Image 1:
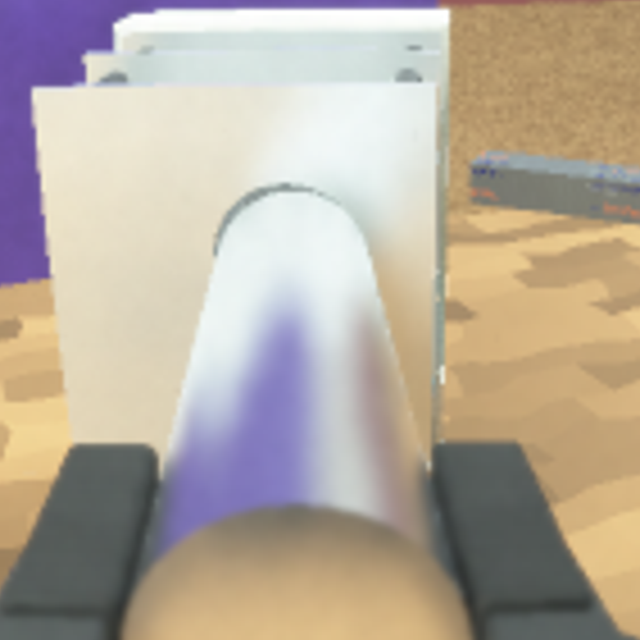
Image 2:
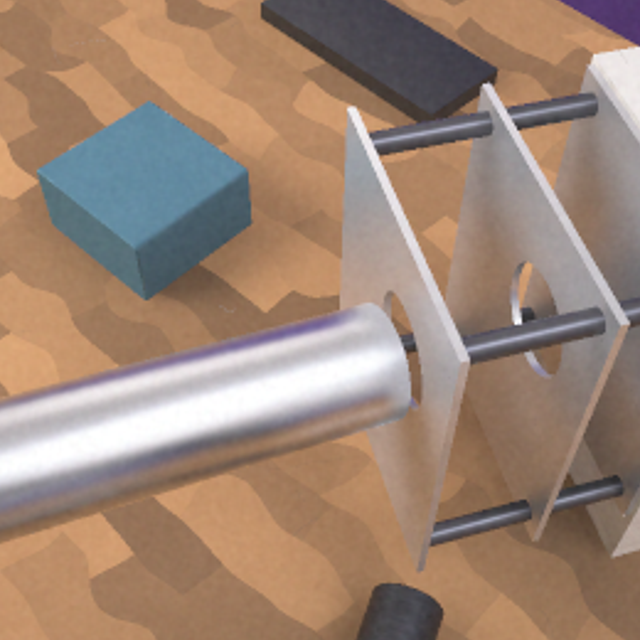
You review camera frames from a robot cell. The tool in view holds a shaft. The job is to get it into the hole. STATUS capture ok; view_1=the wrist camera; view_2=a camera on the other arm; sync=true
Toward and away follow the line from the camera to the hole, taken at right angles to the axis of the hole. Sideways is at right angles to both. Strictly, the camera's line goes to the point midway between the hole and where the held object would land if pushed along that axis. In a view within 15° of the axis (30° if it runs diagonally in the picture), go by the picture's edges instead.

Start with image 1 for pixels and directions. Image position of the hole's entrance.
[287, 255]
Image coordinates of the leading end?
[292, 266]
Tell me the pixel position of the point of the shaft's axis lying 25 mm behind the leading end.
[293, 310]
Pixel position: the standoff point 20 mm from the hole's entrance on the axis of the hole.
[268, 304]
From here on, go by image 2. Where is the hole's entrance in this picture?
[401, 350]
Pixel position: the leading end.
[381, 362]
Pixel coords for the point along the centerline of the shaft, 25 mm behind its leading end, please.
[260, 396]
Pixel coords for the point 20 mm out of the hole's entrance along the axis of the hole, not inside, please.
[302, 373]
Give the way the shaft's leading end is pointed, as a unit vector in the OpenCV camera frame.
[0.90, -0.24, 0.36]
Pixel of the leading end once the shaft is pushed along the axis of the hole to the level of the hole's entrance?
[404, 356]
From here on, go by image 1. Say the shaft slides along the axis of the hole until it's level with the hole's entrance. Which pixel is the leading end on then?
[296, 256]
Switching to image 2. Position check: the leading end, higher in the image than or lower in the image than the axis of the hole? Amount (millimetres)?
Lower, 1.3 mm
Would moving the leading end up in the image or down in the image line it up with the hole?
Up
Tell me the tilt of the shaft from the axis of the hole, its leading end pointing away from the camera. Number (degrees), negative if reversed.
10
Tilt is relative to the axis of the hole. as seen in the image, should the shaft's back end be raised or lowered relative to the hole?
it should be raised.
